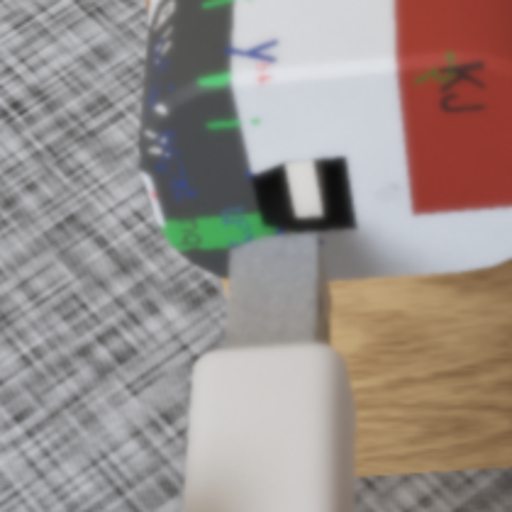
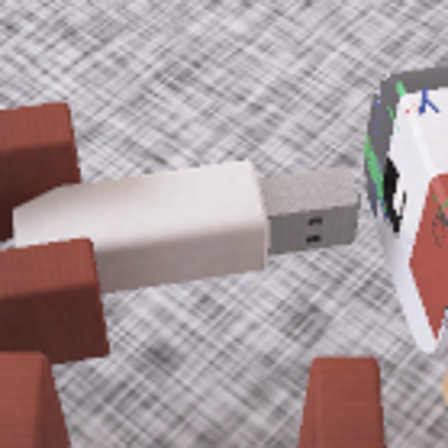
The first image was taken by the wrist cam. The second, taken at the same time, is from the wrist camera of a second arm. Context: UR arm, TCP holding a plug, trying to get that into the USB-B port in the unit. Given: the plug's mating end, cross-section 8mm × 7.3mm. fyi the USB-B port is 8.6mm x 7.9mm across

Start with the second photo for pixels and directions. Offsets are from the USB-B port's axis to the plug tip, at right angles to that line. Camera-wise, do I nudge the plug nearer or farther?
nearer
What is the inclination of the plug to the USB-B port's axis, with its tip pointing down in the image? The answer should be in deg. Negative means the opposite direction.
0
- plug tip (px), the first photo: (280, 266)
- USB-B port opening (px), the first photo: (304, 197)
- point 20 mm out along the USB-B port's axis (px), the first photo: (300, 396)
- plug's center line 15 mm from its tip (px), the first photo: (275, 416)
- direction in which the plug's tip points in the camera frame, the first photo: [0.02, -0.87, 0.50]
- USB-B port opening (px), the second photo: (393, 194)
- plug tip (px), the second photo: (351, 201)
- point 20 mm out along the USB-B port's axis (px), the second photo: (235, 218)
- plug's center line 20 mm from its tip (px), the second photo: (197, 224)
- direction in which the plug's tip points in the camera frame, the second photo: [0.98, -0.15, 0.08]
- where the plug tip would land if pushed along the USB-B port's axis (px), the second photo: (384, 196)
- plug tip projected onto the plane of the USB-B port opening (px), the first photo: (281, 225)
